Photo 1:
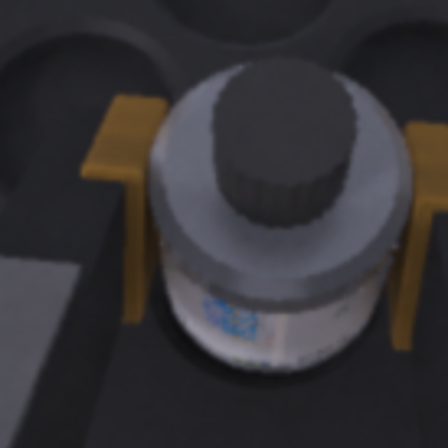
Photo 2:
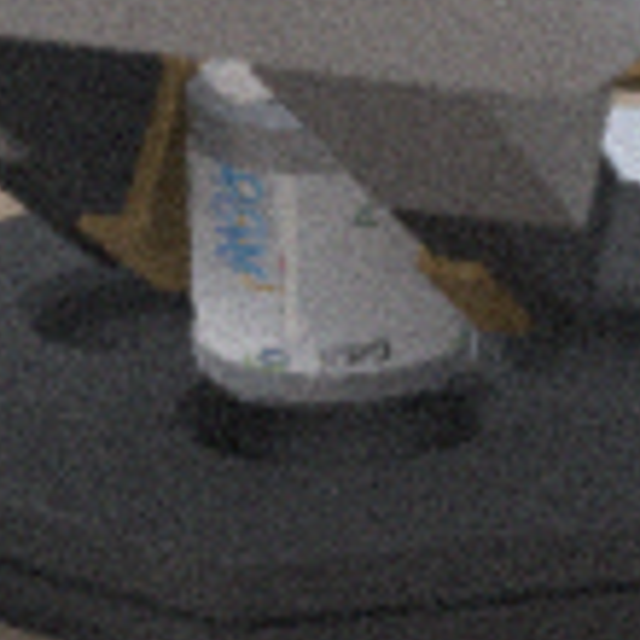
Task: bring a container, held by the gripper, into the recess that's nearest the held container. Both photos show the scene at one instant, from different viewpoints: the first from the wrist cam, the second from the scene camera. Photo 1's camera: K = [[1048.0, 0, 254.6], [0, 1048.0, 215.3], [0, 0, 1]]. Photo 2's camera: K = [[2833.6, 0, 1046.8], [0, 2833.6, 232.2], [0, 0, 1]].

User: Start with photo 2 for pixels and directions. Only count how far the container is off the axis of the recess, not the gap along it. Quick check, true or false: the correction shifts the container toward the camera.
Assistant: False
